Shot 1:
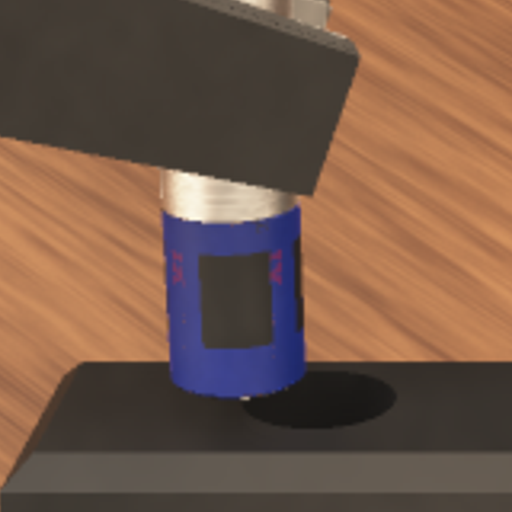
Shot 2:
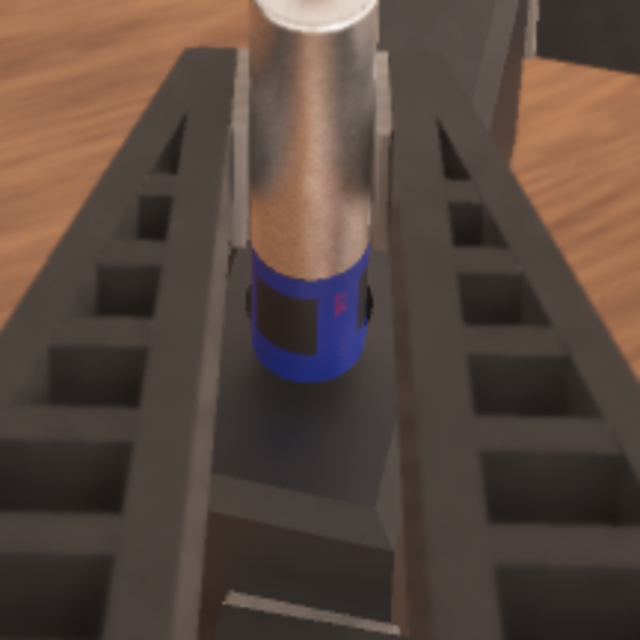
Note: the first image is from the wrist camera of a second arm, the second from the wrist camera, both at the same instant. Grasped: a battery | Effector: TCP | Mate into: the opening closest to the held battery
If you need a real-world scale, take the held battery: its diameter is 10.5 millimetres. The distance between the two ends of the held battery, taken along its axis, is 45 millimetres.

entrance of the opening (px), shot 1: (319, 399)
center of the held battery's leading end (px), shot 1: (238, 375)
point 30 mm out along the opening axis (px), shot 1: (306, 29)
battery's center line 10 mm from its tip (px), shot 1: (233, 254)
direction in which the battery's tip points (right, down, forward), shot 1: [0.00, 0.95, 0.30]
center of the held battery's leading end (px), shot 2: (307, 337)
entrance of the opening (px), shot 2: (309, 301)
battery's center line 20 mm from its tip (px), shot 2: (310, 188)
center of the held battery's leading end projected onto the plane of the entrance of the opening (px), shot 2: (307, 355)
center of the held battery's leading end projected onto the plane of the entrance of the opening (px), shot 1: (240, 405)
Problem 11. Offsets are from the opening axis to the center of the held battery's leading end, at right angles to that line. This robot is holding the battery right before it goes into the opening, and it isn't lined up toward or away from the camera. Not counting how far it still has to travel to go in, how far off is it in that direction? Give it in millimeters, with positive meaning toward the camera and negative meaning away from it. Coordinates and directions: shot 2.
+6.3 mm
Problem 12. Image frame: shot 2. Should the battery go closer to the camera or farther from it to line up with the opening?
Farther
